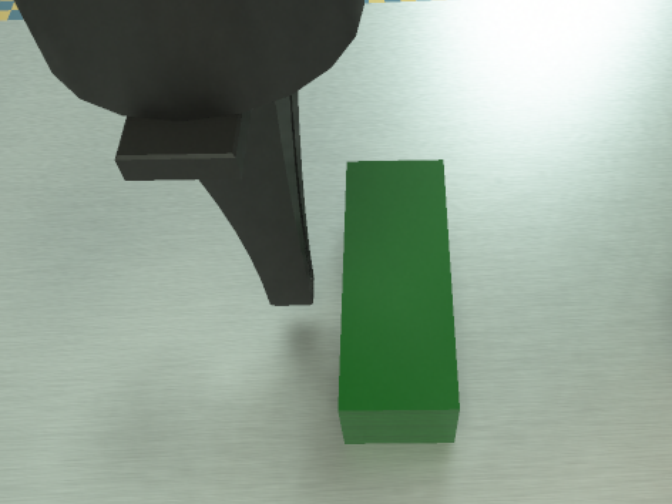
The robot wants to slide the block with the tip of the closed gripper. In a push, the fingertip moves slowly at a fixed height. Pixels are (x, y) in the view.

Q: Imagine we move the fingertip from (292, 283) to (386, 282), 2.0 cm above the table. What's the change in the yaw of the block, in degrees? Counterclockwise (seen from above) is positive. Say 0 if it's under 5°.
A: 0
